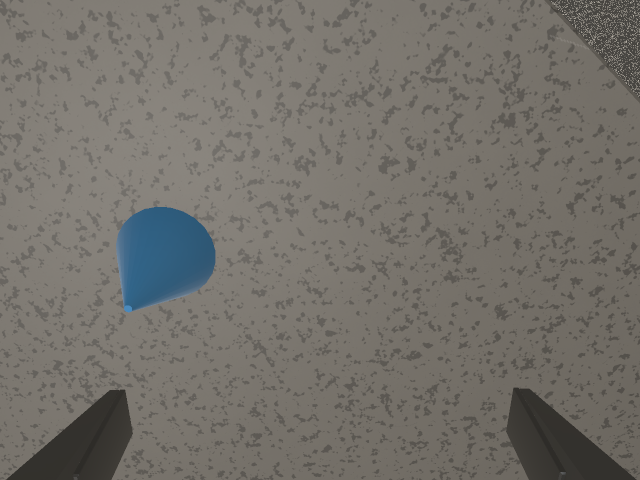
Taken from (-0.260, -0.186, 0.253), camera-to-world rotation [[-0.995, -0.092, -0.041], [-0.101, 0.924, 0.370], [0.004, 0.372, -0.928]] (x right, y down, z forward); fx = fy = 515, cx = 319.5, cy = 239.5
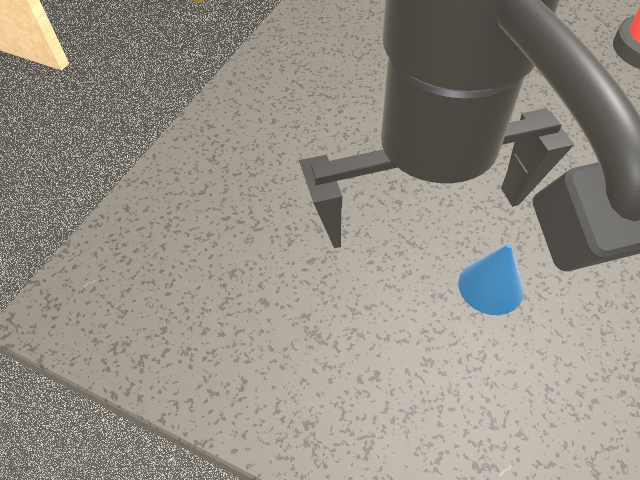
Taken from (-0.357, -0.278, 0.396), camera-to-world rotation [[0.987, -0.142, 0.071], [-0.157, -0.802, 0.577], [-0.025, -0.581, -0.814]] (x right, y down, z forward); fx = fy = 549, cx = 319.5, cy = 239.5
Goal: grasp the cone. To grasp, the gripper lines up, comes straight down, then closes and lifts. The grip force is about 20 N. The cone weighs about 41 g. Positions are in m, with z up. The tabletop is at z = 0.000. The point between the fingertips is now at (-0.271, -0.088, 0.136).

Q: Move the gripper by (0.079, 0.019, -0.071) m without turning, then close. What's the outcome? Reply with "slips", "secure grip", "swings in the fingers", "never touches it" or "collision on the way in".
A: never touches it

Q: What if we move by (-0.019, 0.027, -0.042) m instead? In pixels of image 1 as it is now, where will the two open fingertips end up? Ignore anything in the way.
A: (220, 396) and (502, 395)
